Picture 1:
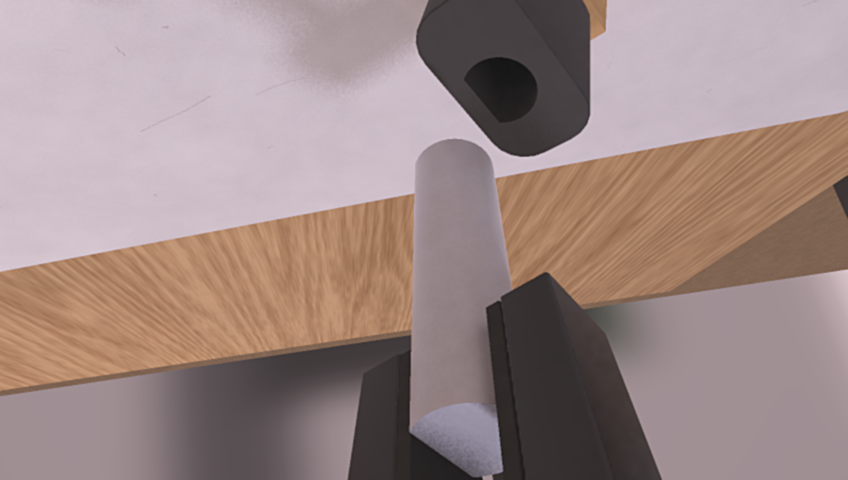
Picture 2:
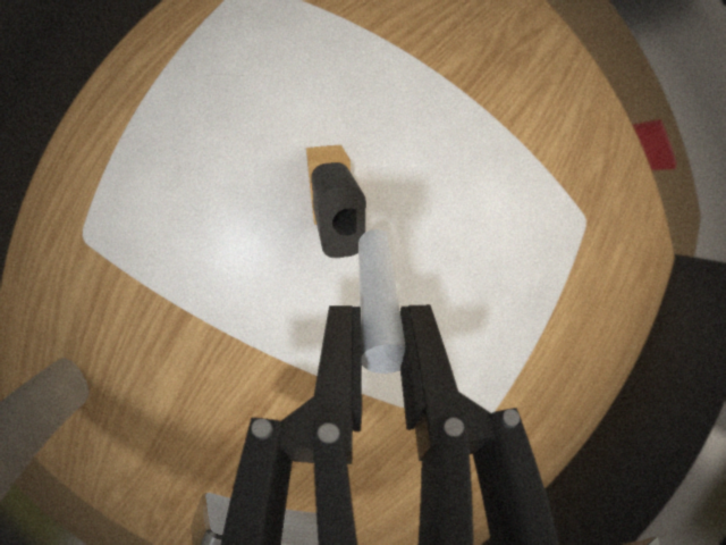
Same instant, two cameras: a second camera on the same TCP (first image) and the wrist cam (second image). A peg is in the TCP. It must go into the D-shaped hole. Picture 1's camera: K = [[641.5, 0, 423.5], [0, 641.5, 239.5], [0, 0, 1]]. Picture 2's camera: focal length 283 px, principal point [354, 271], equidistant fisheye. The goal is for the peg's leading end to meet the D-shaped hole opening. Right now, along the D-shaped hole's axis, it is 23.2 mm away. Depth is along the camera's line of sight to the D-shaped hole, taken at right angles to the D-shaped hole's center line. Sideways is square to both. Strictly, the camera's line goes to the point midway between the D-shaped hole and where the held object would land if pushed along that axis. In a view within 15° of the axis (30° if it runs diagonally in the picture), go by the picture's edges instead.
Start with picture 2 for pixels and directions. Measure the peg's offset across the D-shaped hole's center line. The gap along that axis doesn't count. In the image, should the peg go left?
Yes
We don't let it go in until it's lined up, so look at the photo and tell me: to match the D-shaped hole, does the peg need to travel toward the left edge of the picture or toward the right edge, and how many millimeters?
Toward the left edge, 8.2 mm
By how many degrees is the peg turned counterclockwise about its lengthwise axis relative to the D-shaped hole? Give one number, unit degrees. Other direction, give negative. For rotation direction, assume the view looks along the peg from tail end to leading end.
0
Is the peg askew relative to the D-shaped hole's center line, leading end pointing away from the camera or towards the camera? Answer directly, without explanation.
Away
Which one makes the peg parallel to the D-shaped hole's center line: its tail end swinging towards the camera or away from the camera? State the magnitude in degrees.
Away, 5°
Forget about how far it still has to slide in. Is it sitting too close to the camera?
No
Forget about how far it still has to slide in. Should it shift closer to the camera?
Yes
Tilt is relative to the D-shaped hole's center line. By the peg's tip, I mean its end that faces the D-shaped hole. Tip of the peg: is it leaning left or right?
Right.
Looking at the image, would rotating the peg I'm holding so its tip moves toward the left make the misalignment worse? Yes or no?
No
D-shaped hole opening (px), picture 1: [499, 91]
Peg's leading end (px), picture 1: [453, 173]
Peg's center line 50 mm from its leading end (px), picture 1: [465, 362]
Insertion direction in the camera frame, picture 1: [0.18, -0.71, 0.68]
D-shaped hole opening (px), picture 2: [347, 222]
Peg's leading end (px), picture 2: [375, 244]
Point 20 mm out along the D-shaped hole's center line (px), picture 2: [356, 242]
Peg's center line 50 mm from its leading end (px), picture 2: [384, 327]
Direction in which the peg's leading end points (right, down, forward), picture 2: [0.00, -0.63, 0.78]
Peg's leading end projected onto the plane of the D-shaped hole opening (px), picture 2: [363, 220]
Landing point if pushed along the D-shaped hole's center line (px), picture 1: [468, 109]
